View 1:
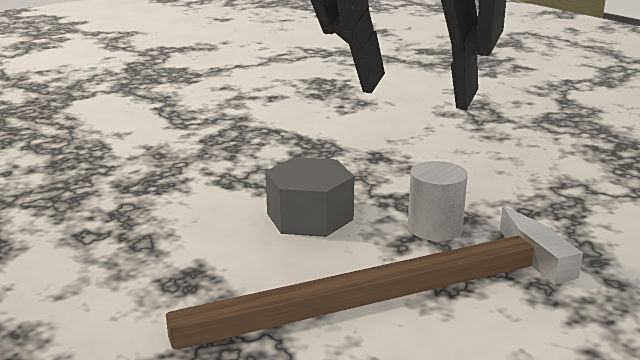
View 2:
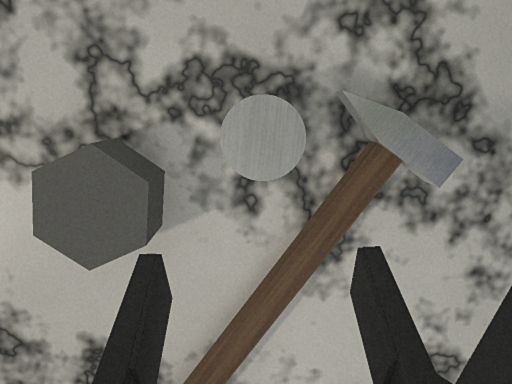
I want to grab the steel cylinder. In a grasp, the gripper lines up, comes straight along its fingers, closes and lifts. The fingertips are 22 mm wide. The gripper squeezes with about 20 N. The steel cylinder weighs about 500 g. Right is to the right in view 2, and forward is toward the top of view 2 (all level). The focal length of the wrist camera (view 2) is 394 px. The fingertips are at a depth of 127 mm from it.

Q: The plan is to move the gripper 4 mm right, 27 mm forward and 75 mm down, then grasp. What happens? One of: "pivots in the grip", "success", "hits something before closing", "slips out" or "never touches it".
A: slips out

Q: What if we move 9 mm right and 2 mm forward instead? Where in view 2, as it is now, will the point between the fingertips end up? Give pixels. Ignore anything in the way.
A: (288, 268)

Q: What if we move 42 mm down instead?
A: (258, 233)

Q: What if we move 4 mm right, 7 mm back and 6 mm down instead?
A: (271, 286)
